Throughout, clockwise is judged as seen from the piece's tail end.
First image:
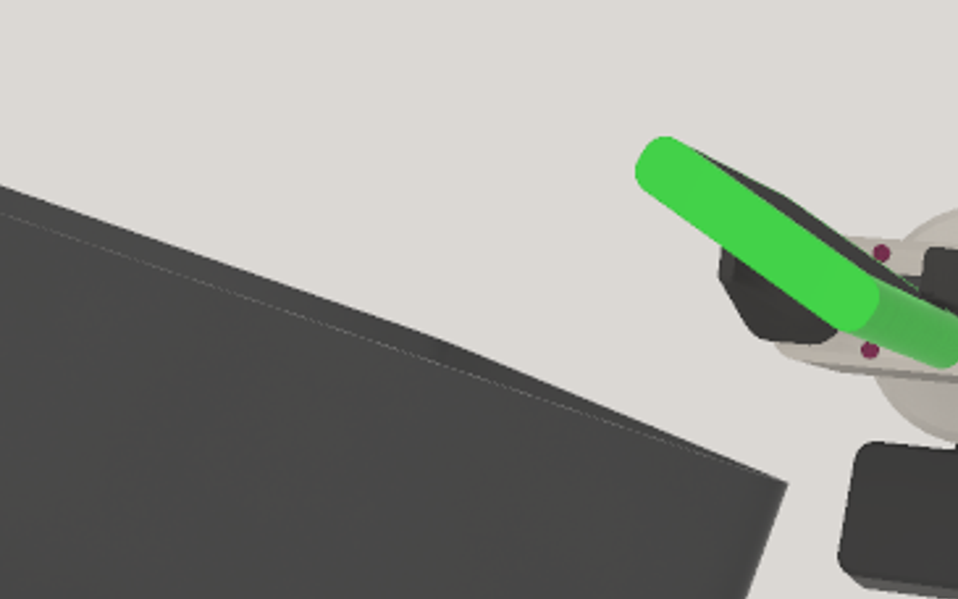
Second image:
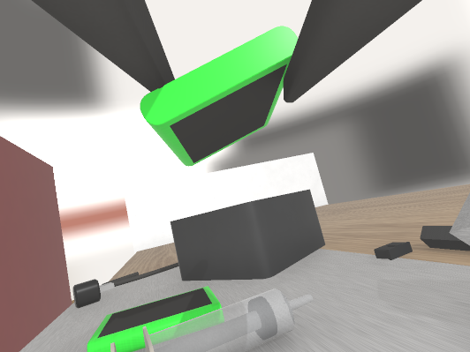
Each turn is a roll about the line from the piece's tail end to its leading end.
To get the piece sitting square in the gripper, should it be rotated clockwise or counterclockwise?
clockwise
